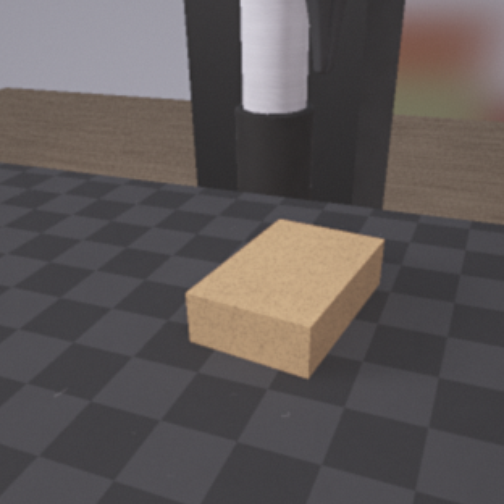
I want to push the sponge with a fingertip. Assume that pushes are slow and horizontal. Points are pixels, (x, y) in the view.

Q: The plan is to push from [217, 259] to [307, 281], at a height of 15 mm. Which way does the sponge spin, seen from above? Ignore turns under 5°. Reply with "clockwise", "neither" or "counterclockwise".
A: clockwise
